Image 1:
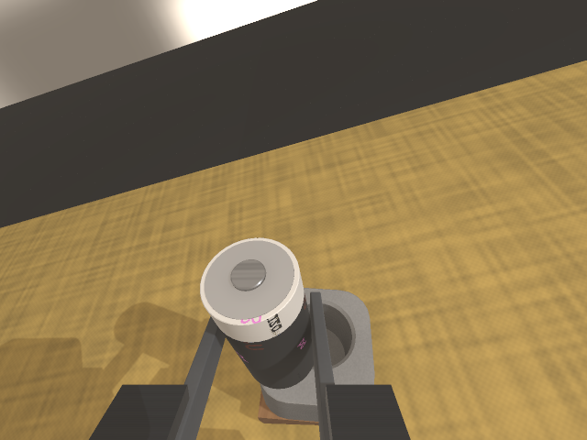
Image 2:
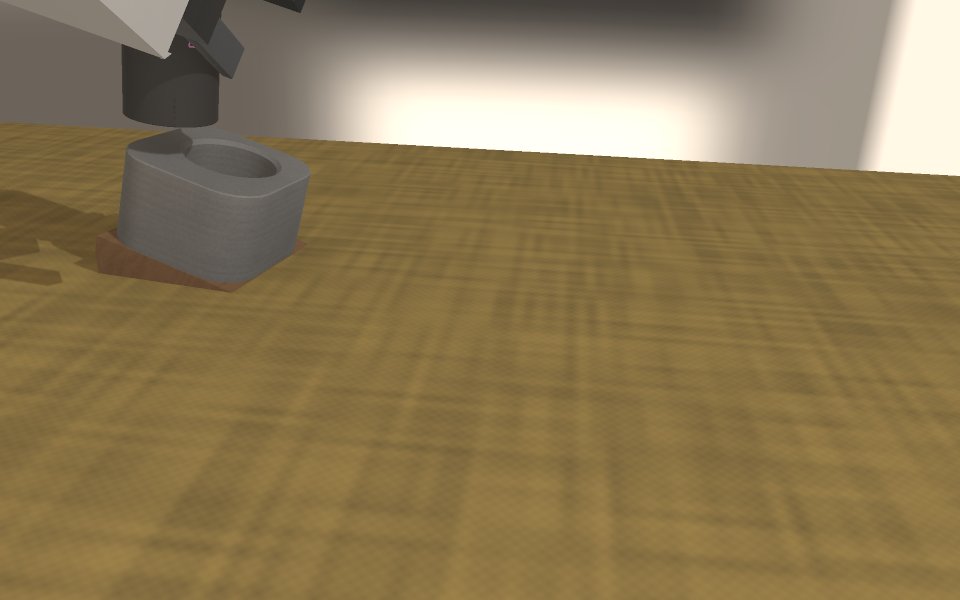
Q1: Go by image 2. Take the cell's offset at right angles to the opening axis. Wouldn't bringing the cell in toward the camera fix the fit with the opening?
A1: No

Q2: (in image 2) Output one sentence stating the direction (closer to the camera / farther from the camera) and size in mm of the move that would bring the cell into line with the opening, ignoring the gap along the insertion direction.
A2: Move it 3.5 mm farther from the camera.

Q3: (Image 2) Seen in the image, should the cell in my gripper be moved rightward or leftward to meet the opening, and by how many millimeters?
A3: Rightward, 18.6 mm

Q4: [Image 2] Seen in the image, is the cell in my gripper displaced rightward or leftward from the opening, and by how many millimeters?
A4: Leftward, 18.6 mm

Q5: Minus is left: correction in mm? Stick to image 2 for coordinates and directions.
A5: 18.6 mm

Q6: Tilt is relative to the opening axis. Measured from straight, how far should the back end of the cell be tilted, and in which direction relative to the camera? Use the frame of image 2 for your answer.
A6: 4°, toward the camera

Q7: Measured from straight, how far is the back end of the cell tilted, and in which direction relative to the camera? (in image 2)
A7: 4°, away from the camera

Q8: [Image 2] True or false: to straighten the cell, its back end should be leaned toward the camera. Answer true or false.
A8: true

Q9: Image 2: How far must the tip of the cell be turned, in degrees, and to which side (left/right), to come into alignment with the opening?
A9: 7 degrees, left
